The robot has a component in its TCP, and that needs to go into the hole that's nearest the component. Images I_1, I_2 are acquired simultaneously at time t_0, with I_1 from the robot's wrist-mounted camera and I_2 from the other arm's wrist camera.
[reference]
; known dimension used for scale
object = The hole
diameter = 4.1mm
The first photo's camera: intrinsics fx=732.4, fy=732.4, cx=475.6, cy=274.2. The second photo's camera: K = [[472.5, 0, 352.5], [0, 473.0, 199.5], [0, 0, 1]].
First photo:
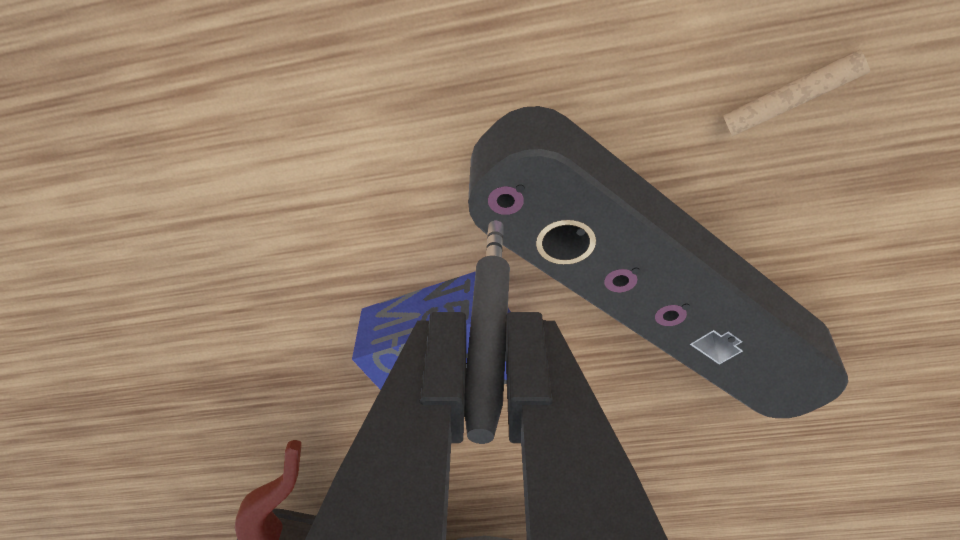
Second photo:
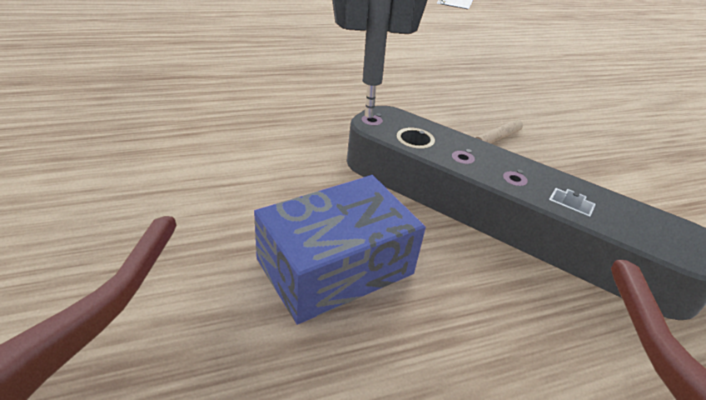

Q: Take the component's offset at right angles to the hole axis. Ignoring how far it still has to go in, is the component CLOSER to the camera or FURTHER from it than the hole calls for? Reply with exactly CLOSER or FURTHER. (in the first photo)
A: FURTHER

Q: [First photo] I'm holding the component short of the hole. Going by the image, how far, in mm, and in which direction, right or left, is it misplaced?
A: 2.1 mm, left

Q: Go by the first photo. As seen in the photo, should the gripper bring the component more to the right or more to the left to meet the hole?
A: It should bring it more to the right.

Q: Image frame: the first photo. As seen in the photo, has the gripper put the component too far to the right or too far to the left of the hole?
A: It has put it too far to the left.

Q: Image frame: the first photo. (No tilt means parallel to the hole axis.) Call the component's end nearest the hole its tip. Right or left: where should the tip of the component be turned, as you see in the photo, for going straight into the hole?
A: left

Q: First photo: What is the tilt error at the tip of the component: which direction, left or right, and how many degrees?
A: Right, 2°

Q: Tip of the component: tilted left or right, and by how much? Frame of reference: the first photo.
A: Right by 2°
